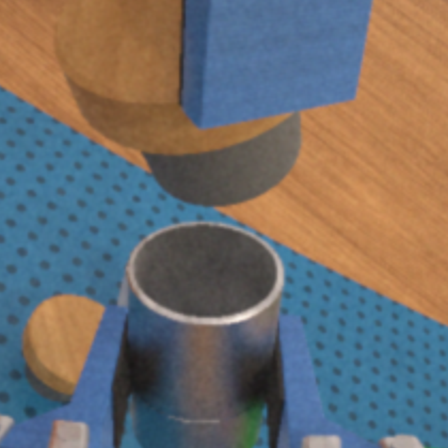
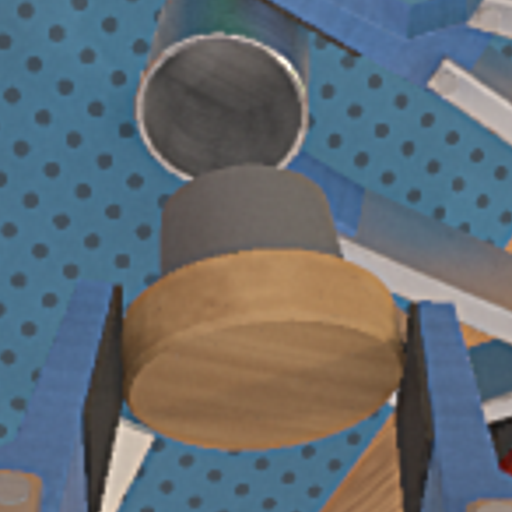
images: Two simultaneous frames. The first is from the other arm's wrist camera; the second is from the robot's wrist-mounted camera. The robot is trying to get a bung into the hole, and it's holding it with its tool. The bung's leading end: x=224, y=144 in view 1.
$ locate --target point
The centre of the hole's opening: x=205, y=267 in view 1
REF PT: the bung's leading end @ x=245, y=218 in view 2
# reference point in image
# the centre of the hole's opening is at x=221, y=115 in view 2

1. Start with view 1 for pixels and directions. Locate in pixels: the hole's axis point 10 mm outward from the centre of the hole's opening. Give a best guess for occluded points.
x=207, y=229
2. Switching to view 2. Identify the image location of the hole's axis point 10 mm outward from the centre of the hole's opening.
x=217, y=141
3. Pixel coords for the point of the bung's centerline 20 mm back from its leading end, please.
x=258, y=324
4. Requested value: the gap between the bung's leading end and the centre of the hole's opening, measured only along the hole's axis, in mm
33
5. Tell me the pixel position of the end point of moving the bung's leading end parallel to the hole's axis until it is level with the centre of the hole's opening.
x=254, y=121
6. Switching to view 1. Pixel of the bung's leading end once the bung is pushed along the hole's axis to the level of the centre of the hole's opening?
x=214, y=287
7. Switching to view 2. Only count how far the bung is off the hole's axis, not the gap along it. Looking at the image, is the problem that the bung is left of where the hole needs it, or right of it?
It's right of it.
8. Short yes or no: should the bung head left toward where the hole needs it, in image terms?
Yes
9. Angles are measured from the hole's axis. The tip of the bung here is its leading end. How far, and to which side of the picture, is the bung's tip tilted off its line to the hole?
10° to the left
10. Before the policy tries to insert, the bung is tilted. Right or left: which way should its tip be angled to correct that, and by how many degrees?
Right, 10 degrees
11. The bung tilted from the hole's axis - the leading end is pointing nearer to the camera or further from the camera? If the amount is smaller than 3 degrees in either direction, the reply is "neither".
Nearer
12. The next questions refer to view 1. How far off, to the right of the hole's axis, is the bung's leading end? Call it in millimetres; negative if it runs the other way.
+2
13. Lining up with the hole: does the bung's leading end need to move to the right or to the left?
Left
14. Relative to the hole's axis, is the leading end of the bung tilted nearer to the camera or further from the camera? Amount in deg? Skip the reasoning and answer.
17 degrees further
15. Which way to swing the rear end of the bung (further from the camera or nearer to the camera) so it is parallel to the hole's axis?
Further
